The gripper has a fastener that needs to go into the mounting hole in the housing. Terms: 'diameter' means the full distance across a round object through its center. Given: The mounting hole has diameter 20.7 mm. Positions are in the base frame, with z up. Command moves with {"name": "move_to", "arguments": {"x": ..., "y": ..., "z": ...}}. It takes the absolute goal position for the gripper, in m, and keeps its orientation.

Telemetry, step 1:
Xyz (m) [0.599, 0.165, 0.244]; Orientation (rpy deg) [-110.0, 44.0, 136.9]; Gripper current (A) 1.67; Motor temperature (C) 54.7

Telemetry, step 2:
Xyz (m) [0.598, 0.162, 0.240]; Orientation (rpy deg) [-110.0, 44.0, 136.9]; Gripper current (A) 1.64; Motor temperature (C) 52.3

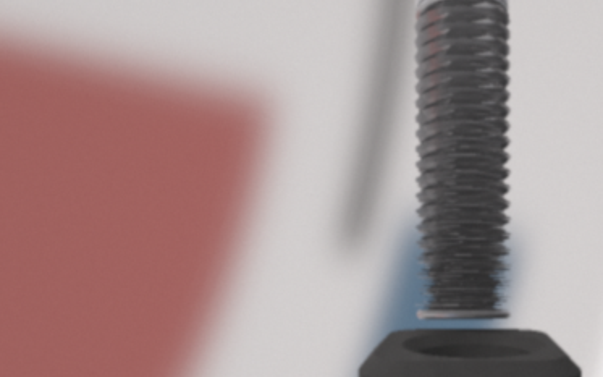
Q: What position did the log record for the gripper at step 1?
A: [0.599, 0.165, 0.244]
